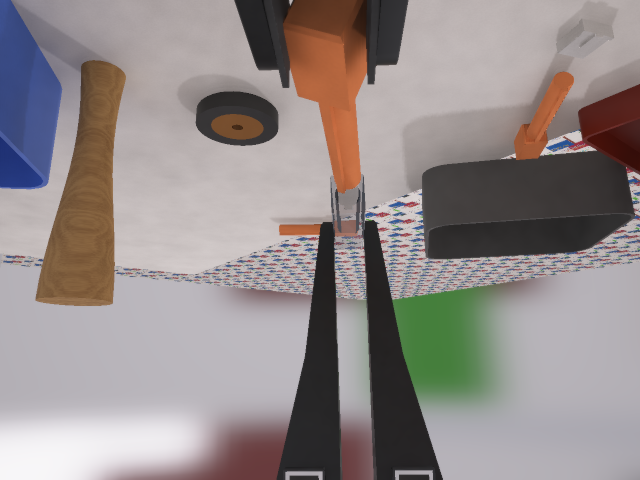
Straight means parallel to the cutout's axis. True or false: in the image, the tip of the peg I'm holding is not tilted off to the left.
True
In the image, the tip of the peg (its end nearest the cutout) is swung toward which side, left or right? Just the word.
right
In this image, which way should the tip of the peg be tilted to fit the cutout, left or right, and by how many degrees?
Left, 3 degrees
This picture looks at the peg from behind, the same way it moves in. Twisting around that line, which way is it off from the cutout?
Clockwise.
